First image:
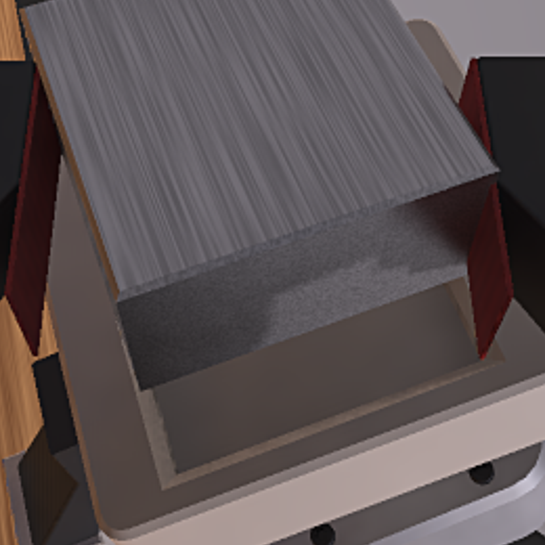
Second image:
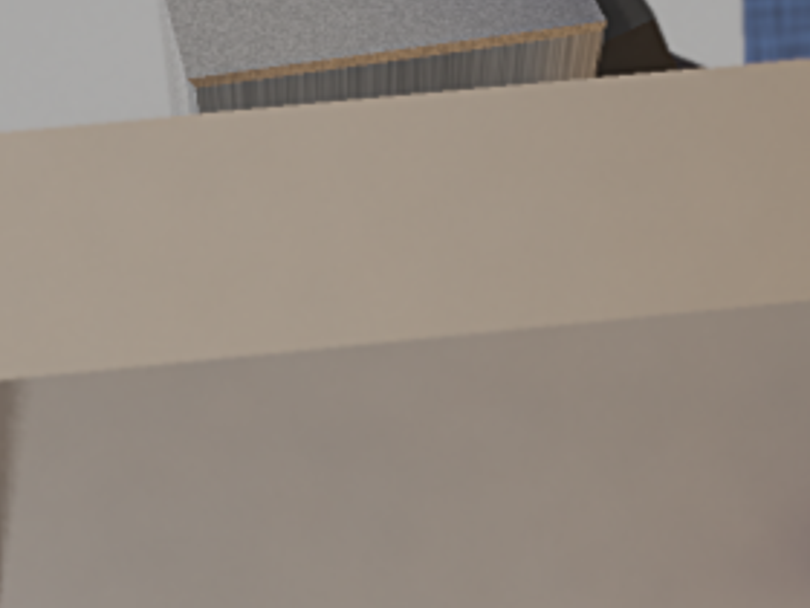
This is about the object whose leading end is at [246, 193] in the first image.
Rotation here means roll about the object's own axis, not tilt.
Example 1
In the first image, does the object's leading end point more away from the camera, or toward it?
Away
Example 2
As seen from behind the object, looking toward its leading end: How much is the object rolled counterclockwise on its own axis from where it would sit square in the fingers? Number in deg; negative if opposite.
21
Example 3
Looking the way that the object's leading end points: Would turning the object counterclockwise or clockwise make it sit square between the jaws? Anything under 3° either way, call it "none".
Clockwise
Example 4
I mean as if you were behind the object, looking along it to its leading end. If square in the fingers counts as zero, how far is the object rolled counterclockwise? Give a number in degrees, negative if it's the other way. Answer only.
21
